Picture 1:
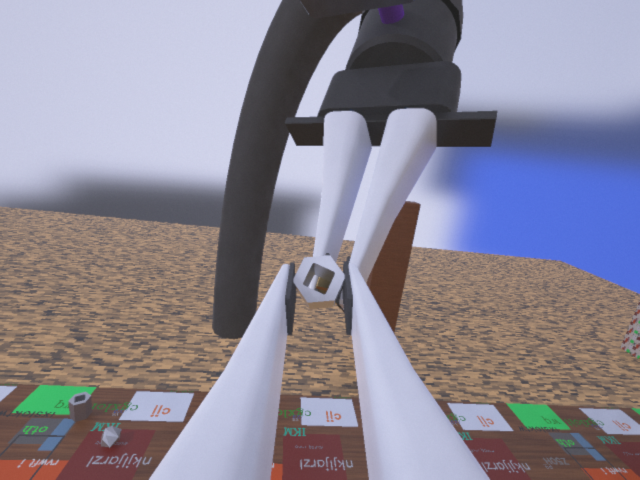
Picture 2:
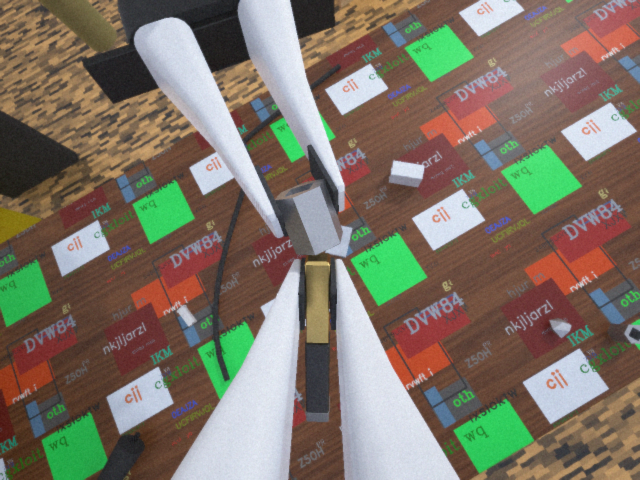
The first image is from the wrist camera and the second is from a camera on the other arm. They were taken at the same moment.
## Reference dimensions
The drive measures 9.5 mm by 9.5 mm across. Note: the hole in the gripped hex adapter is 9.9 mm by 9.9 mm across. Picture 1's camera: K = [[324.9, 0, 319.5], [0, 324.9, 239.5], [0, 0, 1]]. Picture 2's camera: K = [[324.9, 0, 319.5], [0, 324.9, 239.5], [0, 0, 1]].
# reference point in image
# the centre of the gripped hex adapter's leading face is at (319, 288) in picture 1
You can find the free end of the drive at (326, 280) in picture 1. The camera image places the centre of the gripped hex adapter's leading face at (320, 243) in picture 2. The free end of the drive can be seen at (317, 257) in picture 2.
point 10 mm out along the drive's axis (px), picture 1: (319, 273)
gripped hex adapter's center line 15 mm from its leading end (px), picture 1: (319, 282)
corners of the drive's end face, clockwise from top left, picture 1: (321, 270), (336, 274), (331, 290), (316, 286)
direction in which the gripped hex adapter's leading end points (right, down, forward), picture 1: [0.01, 0.32, 0.95]
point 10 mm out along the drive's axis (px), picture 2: (317, 232)
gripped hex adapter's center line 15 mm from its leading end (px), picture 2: (307, 208)
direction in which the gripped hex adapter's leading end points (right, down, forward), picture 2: [0.34, 0.87, 0.35]
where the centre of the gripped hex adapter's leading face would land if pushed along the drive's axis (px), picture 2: (320, 251)
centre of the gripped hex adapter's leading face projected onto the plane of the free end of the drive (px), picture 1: (321, 290)
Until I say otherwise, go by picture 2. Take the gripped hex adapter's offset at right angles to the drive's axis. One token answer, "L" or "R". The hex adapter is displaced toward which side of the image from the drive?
R
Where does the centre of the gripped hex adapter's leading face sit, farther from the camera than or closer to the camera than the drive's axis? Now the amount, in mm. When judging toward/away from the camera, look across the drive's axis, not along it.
5.2 mm farther
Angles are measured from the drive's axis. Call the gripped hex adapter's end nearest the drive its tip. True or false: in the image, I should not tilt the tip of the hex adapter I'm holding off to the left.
False
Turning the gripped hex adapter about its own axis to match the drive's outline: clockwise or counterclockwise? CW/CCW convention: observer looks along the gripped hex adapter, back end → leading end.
counterclockwise
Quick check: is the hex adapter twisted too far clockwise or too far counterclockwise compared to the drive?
clockwise
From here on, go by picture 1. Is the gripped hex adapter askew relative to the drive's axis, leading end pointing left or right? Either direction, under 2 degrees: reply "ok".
left
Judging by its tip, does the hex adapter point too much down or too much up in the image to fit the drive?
up
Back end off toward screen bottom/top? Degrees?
Toward screen bottom, 6°
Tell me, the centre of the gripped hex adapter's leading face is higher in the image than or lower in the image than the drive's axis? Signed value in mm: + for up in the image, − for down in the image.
-4.8
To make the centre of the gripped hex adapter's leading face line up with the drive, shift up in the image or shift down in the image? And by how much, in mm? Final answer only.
4.8 mm up
